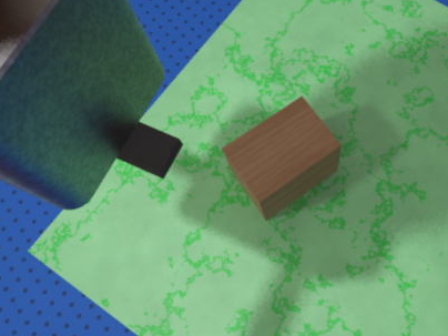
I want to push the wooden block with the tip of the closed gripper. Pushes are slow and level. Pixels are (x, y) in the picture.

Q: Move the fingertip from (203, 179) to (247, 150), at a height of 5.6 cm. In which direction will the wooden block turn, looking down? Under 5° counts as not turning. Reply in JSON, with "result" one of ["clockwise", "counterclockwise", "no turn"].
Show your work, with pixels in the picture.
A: In the picture, it goes mostly right.
The center of mass is at (283, 160). Projected to the push's height, it's at (281, 149).
The push's line passes above the center of mass.
Pushing right, above the center of mass, turns it clockwise.
Answer: {"result": "clockwise"}
